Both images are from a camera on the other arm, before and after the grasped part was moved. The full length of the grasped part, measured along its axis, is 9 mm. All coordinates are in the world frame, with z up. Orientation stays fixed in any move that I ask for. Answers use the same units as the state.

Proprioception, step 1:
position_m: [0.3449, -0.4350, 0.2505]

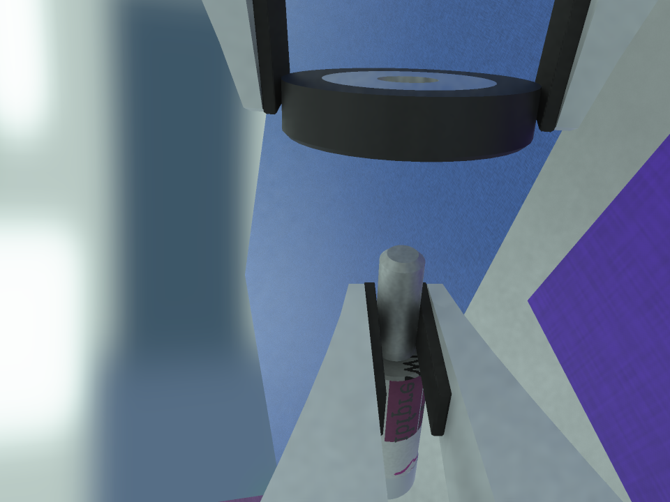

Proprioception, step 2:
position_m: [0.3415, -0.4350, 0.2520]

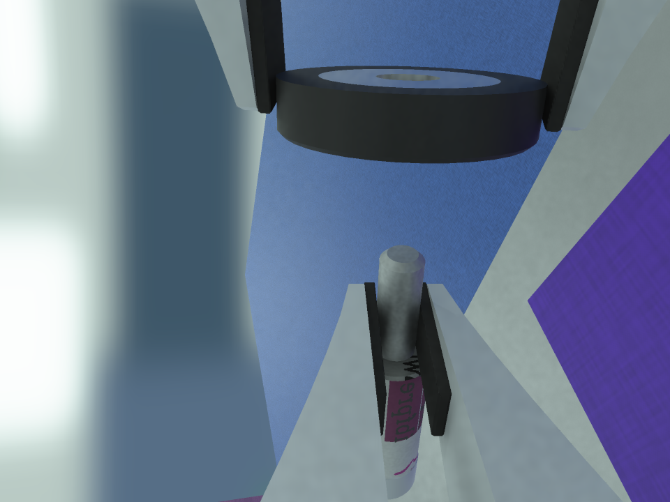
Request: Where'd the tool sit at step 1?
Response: [0.3449, -0.4350, 0.2505]
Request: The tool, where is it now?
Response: [0.3415, -0.4350, 0.2520]
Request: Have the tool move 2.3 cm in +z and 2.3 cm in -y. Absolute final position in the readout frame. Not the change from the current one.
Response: [0.3415, -0.4580, 0.2750]
